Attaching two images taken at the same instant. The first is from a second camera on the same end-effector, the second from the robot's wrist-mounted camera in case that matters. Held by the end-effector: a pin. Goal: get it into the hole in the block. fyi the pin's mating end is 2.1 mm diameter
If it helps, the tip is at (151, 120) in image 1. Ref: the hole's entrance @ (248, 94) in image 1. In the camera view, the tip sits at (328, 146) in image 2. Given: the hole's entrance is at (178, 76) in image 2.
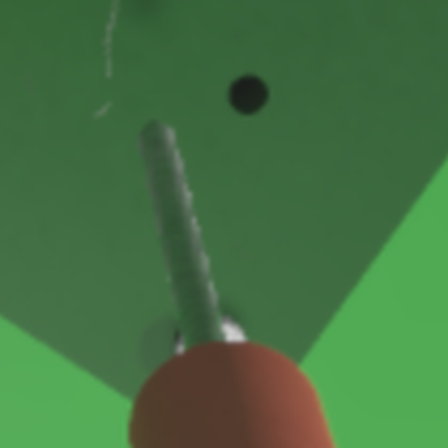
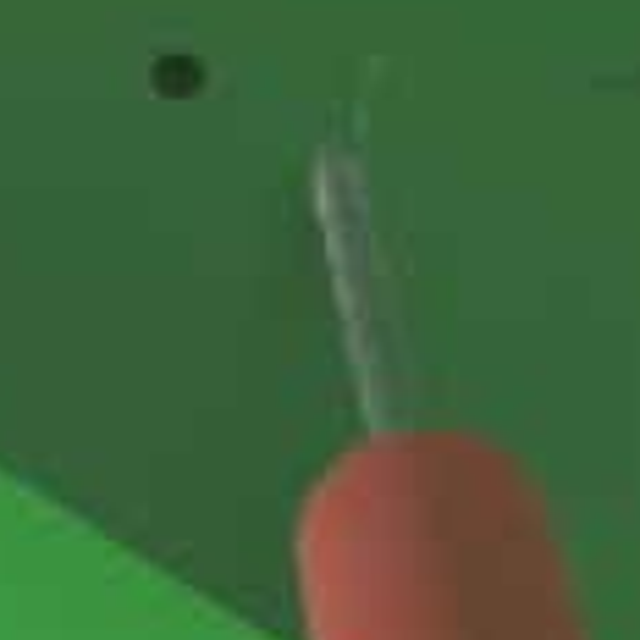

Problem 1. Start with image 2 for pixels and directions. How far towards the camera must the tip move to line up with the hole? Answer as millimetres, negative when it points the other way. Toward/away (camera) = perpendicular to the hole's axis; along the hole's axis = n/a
0

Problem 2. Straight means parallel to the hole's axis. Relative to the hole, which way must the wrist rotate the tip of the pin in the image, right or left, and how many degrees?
Right, 4 degrees

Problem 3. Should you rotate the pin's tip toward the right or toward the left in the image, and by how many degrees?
Toward the right, 4°

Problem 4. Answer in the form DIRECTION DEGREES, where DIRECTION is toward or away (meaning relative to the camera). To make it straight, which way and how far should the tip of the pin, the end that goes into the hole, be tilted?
toward 7

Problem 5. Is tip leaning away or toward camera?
away

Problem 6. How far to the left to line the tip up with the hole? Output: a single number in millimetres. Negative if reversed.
7

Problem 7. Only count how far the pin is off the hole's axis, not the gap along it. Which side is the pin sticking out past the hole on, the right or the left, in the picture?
right
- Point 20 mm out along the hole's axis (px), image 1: (317, 174)
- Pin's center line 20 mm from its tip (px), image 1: (183, 254)
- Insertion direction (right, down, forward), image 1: [-0.09, -0.16, 0.98]
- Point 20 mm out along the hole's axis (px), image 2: (166, 289)
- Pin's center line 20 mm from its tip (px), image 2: (370, 318)
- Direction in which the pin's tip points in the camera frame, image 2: [-0.02, -0.29, 0.96]
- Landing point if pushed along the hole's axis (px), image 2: (327, 81)
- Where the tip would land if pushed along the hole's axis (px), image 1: (135, 96)

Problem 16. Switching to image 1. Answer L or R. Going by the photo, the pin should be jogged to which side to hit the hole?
R

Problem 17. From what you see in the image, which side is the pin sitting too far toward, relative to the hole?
The left
